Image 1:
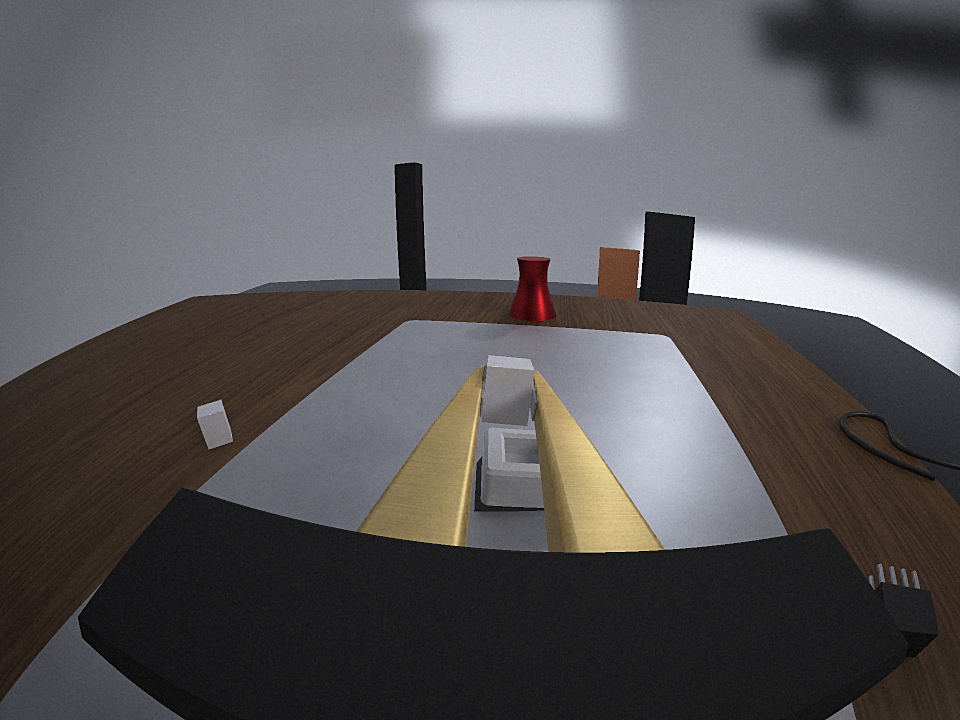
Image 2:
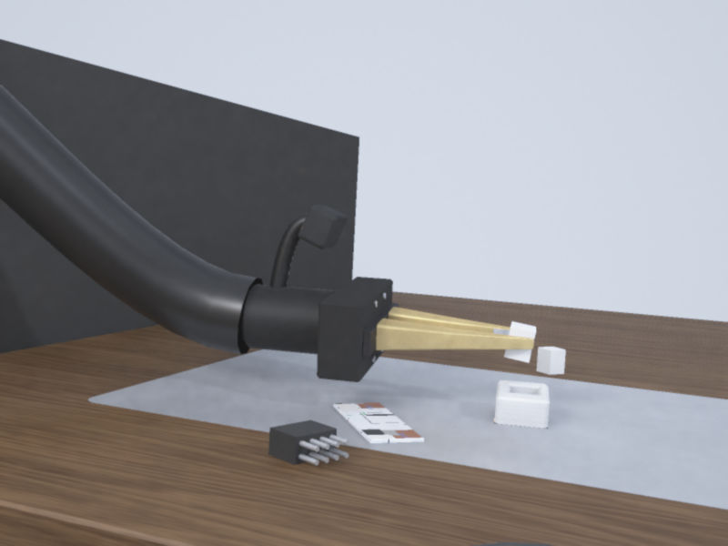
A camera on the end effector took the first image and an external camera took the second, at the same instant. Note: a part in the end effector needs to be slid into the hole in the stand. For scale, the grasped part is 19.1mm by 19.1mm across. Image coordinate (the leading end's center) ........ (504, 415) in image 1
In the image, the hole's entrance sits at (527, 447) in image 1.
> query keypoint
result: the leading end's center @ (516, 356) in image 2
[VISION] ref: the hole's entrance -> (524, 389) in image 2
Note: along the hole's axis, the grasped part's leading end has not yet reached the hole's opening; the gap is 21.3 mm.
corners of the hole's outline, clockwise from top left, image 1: (504, 434), (546, 437), (551, 462), (505, 459)
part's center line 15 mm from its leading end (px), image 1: (507, 383)
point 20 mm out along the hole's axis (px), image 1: (532, 412)
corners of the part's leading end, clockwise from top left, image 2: (505, 350), (529, 356), (528, 362), (504, 357)
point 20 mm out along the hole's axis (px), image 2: (526, 363)
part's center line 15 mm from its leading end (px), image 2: (521, 338)
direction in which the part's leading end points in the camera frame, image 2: [-0.17, 0.96, 0.20]
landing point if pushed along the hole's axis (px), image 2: (515, 383)
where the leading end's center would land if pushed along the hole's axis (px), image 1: (499, 454)
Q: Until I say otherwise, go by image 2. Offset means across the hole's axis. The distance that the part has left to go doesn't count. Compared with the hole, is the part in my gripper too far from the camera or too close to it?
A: It's too far from the camera.
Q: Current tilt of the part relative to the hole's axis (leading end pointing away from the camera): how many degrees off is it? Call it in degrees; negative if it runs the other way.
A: 0
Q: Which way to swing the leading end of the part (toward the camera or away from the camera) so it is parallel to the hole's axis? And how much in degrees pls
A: 0°
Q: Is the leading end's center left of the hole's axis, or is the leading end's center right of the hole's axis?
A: left
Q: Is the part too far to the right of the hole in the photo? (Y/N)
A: N
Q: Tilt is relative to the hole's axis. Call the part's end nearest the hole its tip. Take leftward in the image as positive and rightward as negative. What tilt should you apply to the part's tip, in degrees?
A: -8°
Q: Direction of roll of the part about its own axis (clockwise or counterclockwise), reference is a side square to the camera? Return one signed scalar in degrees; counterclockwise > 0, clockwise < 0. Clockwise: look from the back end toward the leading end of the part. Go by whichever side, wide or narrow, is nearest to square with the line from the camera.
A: 1
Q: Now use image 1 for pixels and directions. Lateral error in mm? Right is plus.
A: -12.6 mm
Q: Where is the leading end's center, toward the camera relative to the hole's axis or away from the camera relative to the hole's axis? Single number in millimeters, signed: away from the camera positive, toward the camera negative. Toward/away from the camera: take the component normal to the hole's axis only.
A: -8.8
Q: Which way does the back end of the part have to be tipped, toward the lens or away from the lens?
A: Toward the lens
